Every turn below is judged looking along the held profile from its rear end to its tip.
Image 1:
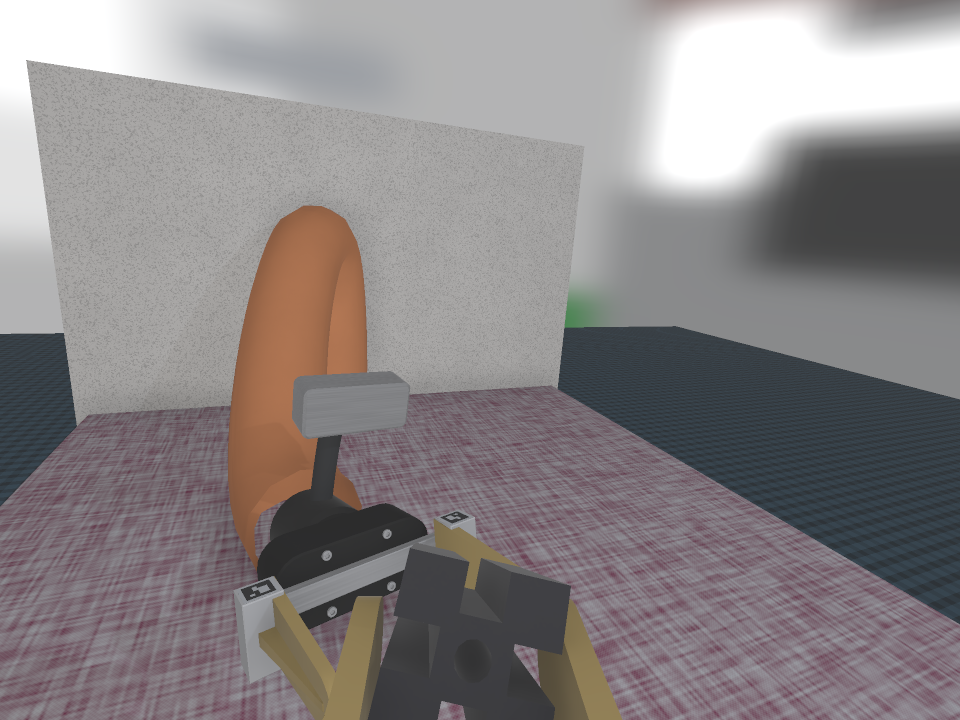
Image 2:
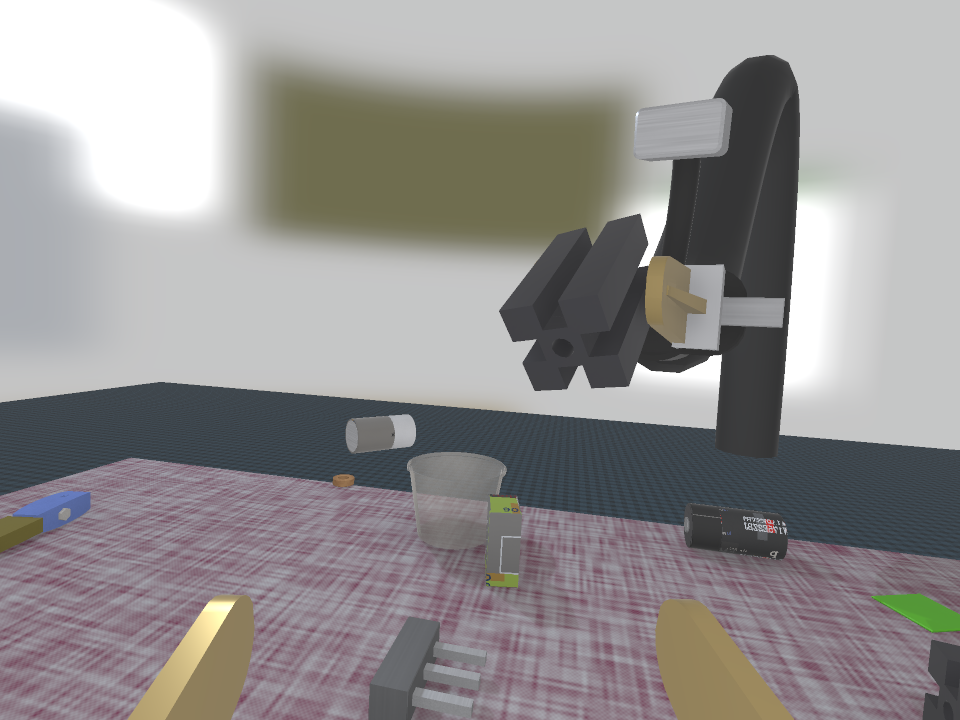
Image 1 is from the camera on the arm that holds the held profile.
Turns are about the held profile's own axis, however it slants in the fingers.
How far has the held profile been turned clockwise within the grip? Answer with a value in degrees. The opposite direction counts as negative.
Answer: 11
